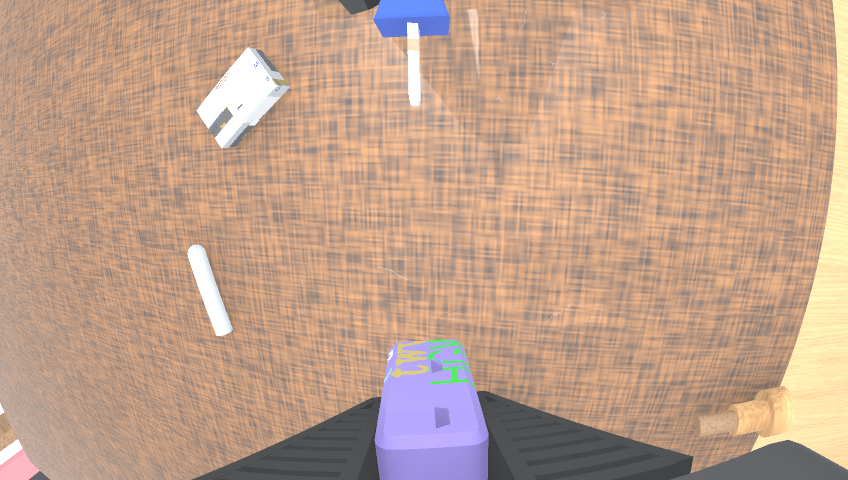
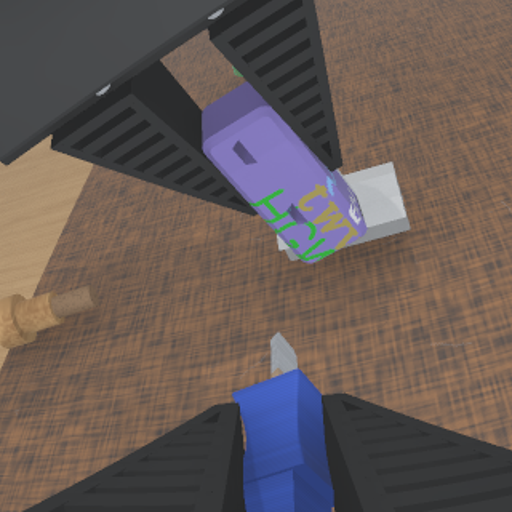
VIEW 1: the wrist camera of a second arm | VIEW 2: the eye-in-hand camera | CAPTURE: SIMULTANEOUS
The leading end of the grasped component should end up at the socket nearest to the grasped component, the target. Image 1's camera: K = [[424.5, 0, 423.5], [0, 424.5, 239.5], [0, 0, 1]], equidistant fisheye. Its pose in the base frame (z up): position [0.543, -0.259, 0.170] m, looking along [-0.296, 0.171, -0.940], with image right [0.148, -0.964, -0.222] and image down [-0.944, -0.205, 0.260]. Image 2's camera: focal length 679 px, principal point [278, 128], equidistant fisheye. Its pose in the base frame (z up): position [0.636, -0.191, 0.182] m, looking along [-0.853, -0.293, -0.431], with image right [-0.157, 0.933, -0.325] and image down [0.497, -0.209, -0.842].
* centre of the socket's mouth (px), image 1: [442, 416]
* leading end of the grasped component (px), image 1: [415, 105]
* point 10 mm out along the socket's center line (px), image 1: [440, 376]
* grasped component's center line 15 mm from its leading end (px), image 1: [413, 33]
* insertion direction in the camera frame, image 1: [0.05, 0.99, 0.12]
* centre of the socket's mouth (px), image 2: [243, 154]
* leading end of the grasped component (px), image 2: [282, 341]
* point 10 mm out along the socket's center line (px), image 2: [246, 175]
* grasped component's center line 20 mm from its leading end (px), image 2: [285, 419]
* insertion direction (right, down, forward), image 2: [-0.11, -0.54, 0.84]
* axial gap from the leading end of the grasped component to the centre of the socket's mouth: 65.2 mm
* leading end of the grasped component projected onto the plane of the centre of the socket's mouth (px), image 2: [255, 157]
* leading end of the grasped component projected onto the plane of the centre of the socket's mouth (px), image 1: [432, 410]
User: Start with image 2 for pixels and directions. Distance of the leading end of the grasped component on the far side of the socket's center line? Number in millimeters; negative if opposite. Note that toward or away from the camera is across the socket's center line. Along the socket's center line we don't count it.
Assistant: 1.7
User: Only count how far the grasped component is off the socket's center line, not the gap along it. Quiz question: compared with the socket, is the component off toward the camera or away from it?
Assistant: Away from it
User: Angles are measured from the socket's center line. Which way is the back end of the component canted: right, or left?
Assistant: It's canted left.
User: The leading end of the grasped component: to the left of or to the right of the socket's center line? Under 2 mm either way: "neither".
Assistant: right
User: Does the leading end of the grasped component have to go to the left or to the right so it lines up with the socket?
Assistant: left
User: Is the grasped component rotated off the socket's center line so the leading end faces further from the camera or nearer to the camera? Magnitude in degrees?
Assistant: 5° further
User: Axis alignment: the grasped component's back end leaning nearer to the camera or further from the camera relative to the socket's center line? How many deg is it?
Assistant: 5° nearer
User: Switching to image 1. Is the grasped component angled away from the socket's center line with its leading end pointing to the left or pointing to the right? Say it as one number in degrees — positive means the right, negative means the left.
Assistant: -2
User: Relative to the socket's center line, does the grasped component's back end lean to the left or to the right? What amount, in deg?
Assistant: 2° right
